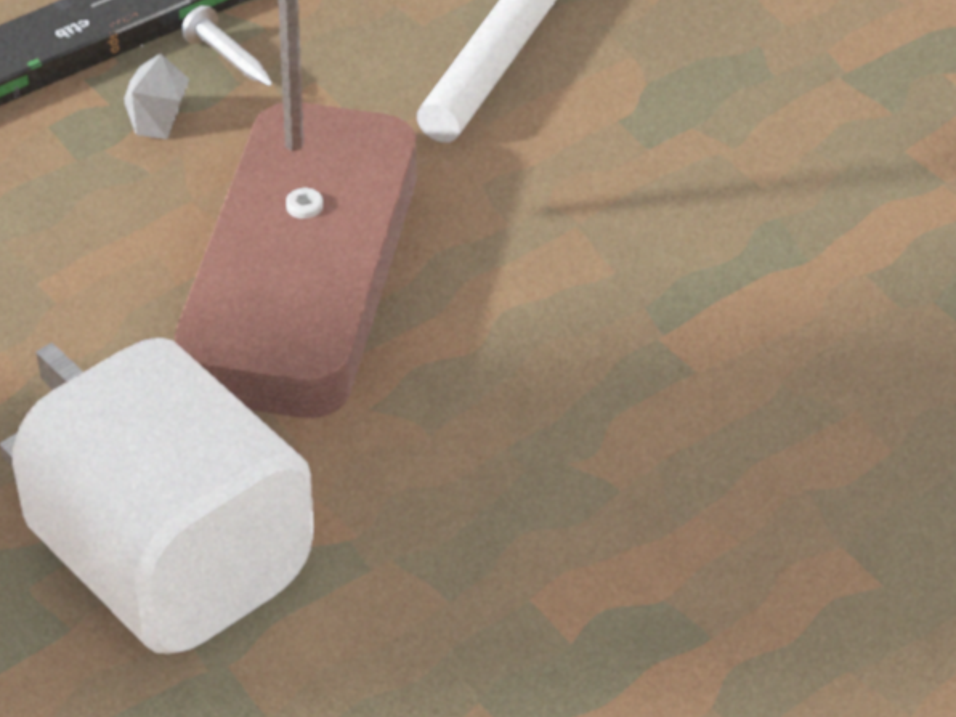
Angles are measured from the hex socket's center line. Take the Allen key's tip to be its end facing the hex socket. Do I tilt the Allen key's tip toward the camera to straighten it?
No.

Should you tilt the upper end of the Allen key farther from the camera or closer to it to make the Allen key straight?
closer

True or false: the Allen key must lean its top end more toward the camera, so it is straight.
True

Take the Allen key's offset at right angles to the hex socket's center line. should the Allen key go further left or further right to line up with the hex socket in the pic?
further right

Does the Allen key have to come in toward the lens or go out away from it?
in
